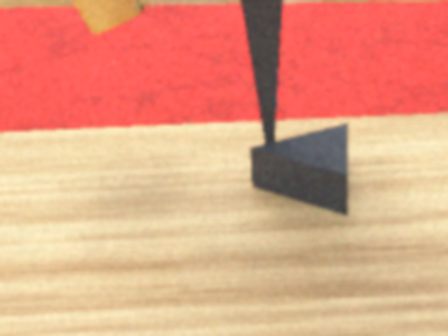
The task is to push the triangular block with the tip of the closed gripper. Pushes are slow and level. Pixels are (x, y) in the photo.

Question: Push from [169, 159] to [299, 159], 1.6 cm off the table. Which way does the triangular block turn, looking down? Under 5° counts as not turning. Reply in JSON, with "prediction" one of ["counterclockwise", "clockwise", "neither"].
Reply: {"prediction": "neither"}
